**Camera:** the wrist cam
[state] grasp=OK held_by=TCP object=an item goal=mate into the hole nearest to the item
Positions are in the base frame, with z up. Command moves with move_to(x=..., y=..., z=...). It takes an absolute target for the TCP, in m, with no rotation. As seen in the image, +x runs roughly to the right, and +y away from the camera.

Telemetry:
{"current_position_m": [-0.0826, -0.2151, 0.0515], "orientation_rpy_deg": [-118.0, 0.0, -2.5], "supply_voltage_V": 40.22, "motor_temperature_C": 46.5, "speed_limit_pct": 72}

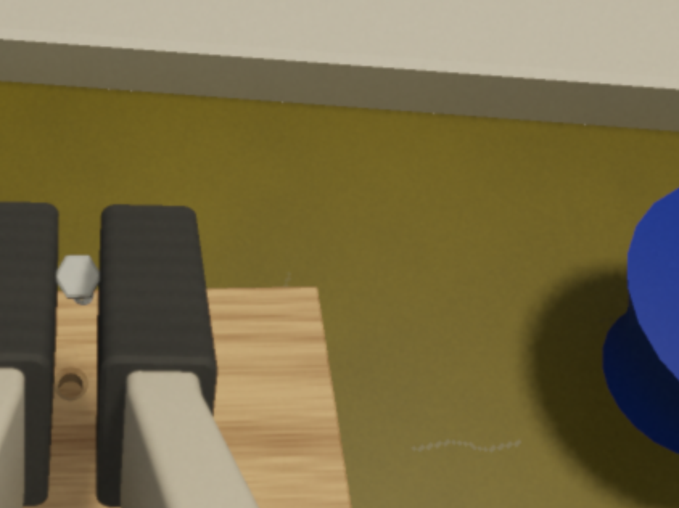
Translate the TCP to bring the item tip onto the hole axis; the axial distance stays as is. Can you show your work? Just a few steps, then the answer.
Now at [-0.0826, -0.2151, 0.0515]
Move by [-0.0015, -0.0041, 0.0000]
x: -0.0826 - 0.0015 = -0.0841
y: -0.2151 - 0.0041 = -0.2192
z: 0.0515 + 0.0000 = 0.0515
Final answer: move_to(x=-0.0841, y=-0.2192, z=0.0515)
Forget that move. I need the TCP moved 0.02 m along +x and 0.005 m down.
move_to(x=-0.0626, y=-0.2151, z=0.0465)
